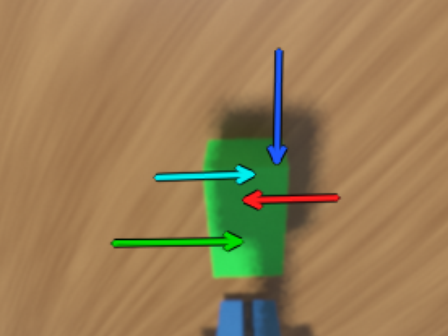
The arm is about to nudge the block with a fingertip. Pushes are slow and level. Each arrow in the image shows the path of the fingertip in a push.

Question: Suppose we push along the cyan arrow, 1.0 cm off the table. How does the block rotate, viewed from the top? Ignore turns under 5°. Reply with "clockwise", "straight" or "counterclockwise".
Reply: clockwise
